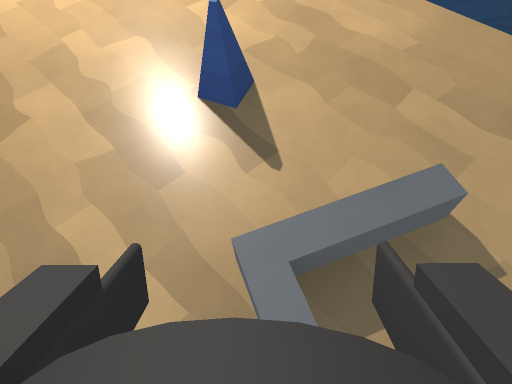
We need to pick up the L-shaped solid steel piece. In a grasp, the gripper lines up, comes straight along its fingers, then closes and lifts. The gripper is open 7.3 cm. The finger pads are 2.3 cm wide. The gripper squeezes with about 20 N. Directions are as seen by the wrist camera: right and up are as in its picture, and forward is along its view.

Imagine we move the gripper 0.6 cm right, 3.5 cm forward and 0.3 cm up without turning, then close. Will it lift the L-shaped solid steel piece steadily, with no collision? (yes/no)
no

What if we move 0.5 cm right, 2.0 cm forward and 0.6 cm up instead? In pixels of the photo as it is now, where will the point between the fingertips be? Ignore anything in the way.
(271, 245)

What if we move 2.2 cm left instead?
(189, 274)

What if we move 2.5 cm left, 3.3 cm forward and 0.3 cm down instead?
(197, 262)

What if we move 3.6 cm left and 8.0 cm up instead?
(146, 23)

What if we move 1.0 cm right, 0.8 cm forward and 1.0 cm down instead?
(288, 296)

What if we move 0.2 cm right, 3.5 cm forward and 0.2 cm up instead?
(262, 250)

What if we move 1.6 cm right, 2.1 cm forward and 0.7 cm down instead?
(299, 280)
